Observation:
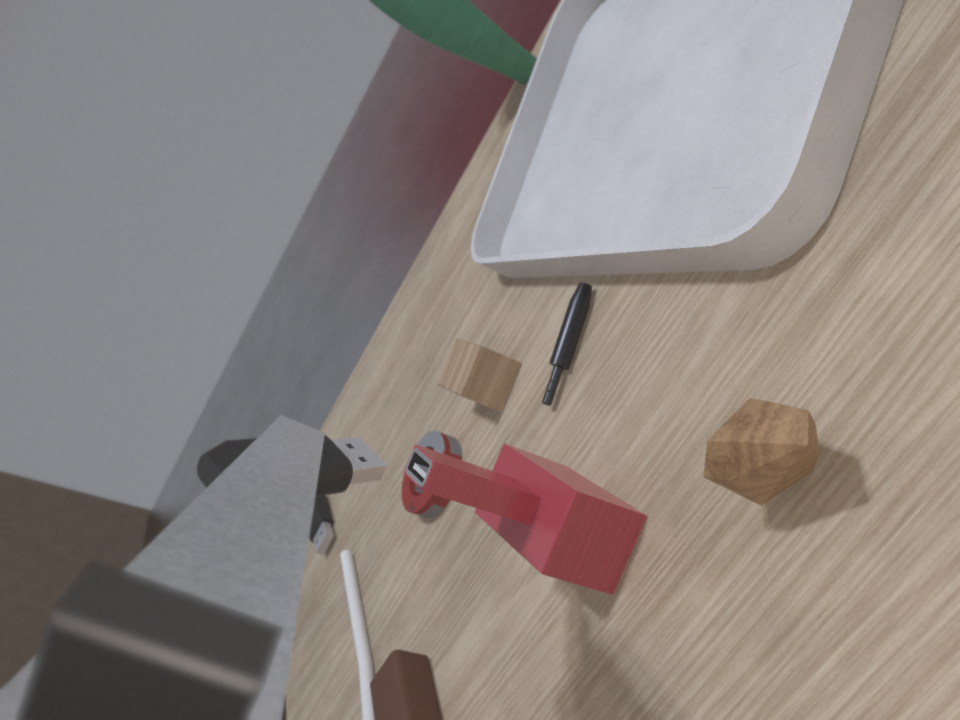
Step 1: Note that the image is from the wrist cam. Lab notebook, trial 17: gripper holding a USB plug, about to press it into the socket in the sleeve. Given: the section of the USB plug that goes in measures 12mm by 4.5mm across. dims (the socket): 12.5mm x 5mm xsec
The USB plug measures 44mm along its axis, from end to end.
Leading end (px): [370, 458]
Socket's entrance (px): [418, 466]
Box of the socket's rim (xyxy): [407, 451, 430, 483]
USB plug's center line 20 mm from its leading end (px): [305, 465]
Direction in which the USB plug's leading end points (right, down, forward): [0.63, 0.01, 0.78]
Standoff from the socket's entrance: 16.1 mm
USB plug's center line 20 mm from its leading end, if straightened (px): [294, 433]
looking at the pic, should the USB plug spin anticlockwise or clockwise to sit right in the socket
anticlockwise
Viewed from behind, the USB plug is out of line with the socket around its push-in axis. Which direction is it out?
Clockwise
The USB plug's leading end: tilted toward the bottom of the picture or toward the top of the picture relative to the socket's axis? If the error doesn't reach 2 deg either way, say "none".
Up
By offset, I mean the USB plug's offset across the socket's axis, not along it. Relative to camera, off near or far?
Near
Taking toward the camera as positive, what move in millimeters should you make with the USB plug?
-6.8 mm
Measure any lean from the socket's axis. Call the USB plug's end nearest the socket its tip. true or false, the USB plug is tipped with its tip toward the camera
false
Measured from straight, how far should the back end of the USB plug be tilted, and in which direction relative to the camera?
25°, away from the camera
